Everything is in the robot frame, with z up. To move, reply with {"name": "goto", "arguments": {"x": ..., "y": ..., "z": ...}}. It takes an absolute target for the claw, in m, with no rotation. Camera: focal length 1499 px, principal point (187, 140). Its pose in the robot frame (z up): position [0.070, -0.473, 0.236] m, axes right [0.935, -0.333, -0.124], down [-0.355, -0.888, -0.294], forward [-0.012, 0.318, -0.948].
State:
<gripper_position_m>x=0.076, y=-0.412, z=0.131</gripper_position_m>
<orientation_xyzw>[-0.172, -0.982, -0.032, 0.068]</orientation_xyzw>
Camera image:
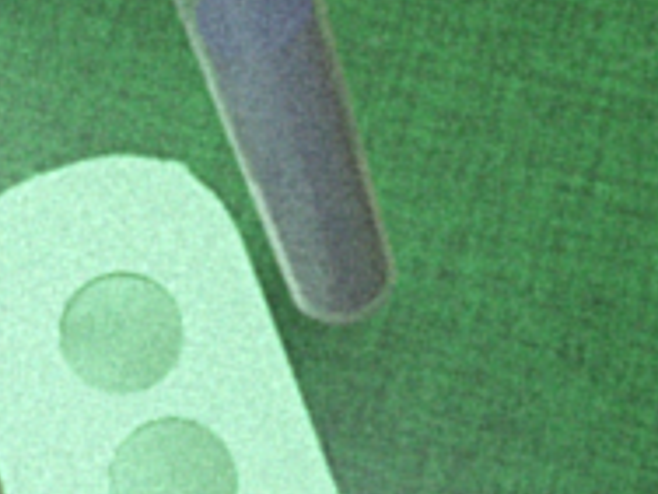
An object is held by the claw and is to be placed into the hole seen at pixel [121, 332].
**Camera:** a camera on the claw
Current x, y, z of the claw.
x=0.076, y=-0.412, z=0.131
